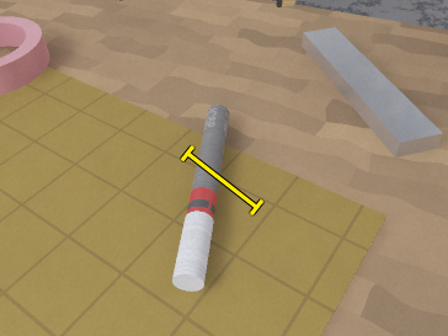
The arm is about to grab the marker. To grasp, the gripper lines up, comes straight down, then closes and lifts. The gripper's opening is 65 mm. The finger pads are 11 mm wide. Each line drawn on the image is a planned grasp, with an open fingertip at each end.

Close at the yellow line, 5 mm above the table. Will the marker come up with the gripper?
Yes
